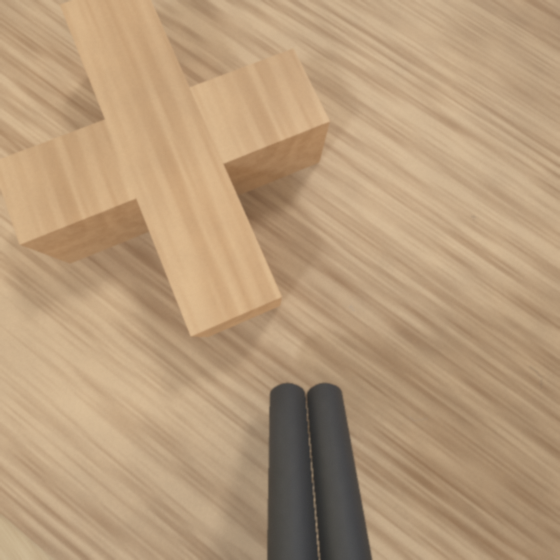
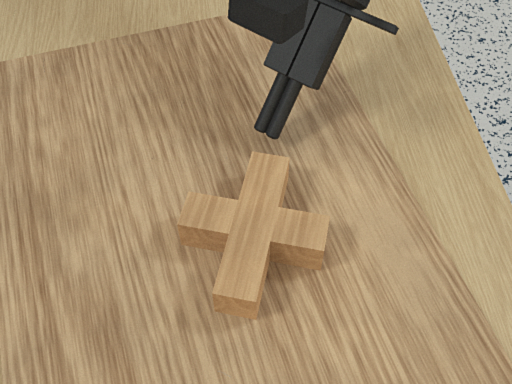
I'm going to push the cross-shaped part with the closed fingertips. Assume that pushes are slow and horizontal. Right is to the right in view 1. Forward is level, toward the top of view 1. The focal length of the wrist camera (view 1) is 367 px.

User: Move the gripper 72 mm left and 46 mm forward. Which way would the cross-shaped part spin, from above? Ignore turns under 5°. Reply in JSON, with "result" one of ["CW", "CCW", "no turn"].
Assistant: {"result": "CW"}

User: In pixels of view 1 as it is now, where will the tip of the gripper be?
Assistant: (92, 250)

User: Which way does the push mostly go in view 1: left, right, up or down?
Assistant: left

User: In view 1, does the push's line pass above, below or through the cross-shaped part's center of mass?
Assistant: Below it

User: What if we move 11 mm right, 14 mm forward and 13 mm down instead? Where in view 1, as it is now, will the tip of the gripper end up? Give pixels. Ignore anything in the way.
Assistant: (330, 345)

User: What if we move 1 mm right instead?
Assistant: (310, 390)
